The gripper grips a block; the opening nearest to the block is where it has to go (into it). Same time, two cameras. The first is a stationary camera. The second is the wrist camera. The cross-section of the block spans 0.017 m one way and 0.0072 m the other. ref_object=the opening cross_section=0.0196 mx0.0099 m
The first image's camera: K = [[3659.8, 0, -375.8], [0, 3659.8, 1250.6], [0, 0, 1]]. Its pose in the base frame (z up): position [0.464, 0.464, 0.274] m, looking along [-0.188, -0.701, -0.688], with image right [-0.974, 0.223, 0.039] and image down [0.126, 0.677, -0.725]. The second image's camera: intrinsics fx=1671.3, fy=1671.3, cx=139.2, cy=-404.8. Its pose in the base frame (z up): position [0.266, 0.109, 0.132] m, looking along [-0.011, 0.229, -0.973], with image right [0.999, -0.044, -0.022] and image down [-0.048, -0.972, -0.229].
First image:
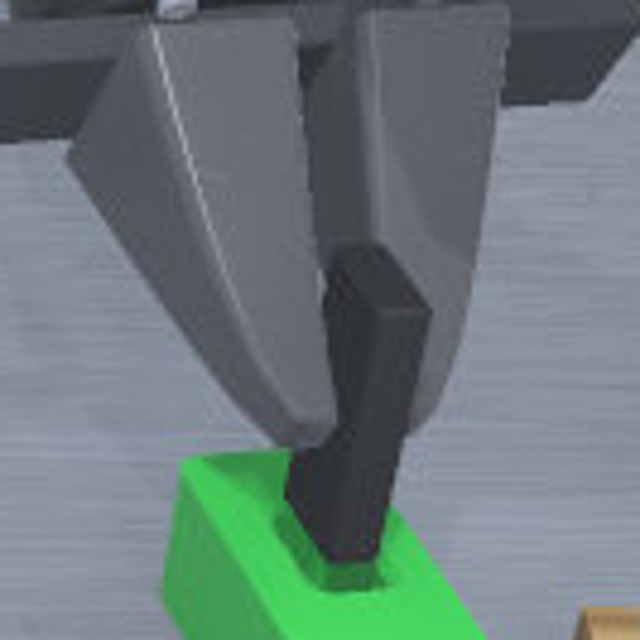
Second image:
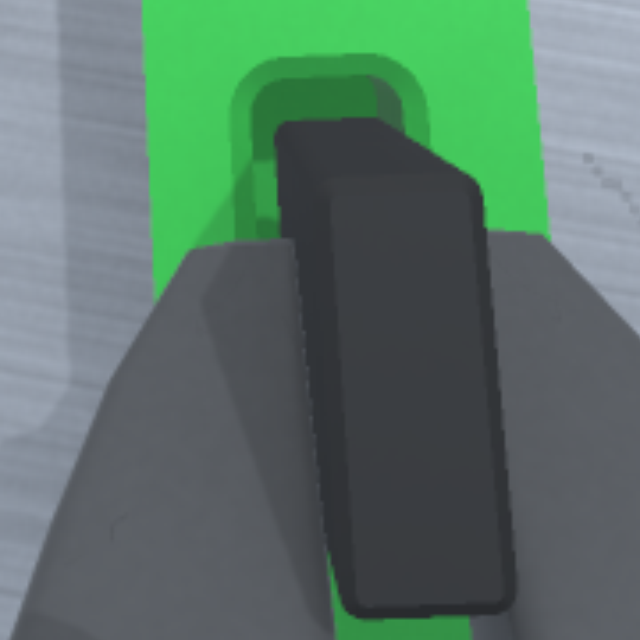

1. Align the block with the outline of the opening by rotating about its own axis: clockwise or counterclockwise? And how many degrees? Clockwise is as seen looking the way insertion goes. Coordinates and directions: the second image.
0°
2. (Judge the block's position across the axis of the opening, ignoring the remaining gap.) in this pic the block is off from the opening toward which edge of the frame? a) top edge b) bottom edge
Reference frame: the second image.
b
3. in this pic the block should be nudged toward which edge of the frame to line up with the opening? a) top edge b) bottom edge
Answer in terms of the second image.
a
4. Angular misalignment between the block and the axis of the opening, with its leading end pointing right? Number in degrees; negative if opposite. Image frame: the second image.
1
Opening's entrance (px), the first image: (329, 543)
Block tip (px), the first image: (328, 530)
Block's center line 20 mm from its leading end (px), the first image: (358, 393)
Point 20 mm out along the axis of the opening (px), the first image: (357, 405)
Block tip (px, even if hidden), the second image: (339, 260)
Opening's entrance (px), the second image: (336, 239)
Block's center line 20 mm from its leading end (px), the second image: (373, 320)
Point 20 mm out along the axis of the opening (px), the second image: (373, 296)
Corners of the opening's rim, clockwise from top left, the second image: (249, 81), (403, 74), (428, 405), (267, 412)
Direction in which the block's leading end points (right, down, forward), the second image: [0.03, 0.24, 0.97]
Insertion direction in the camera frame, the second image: [0.02, 0.23, 0.97]
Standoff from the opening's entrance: 1.2 mm
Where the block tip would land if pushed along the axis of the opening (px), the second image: (337, 257)
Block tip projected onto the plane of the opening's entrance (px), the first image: (327, 538)
